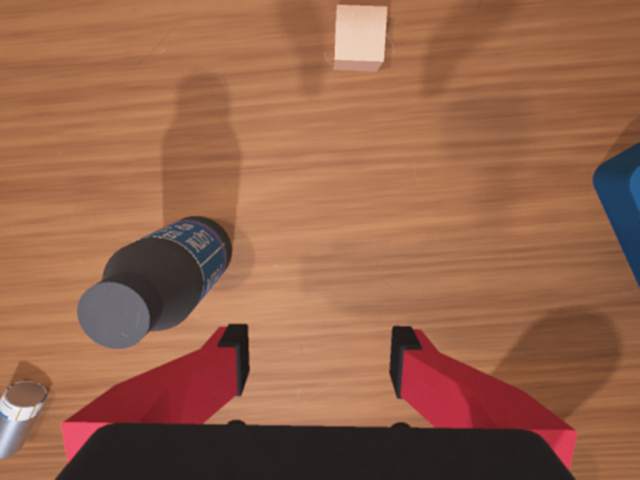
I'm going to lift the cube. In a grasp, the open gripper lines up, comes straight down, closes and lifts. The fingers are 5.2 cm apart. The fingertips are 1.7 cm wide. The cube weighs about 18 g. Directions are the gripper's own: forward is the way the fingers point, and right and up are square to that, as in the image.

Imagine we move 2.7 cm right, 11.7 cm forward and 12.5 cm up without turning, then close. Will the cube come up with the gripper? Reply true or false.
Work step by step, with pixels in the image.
Open fingertips: (324, 58) and (411, 59)
Their height above the table: 0.9 cm
Way in: clear.
The fingers overlap it by 1.8 cm from their tips.
Width at the pads: 2.7 cm
Once gripped, the pads press on it head-on.
Weight: about 18 g
Center of mass: (358, 40), 0.9 cm horizontally from the middle of where it's gripped
The pads can hold that.
Answer: true

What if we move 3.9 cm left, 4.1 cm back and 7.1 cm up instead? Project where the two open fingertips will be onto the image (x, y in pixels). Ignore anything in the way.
(27, 149) and (264, 152)

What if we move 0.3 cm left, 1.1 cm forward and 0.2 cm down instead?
(247, 338) and (378, 339)

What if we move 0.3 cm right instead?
(257, 348) and (398, 350)

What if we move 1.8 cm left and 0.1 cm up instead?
(199, 346) and (340, 348)

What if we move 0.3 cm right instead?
(257, 348) and (398, 350)

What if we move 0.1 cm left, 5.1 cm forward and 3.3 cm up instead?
(265, 232) and (373, 234)
